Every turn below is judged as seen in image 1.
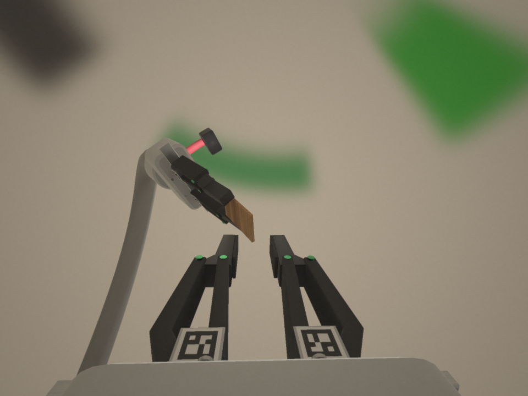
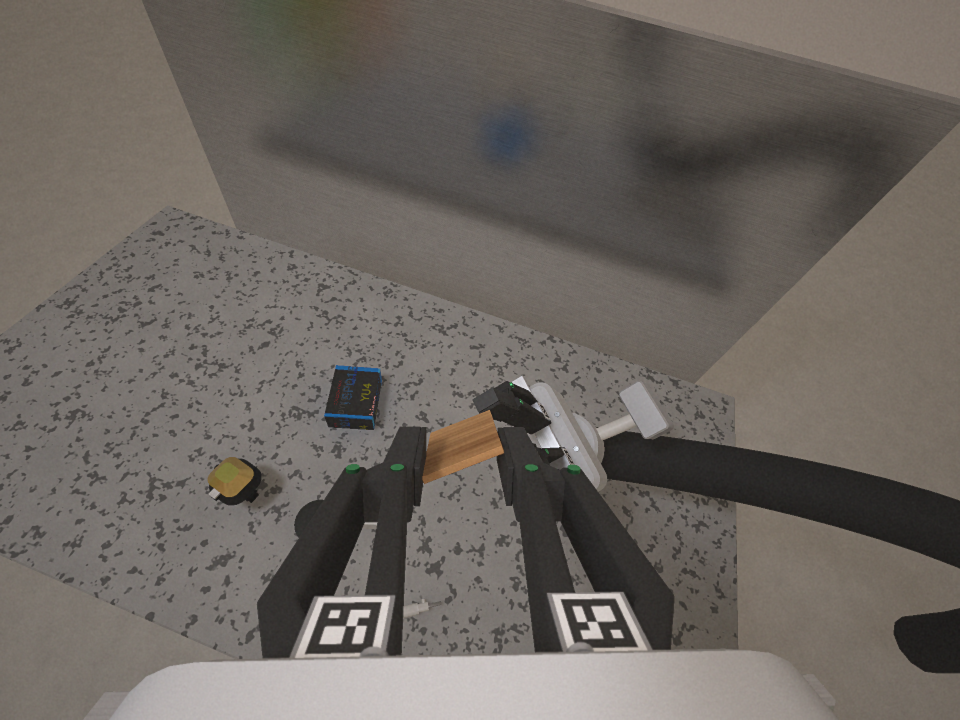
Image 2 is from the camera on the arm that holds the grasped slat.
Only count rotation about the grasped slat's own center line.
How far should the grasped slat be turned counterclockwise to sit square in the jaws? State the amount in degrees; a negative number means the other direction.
22
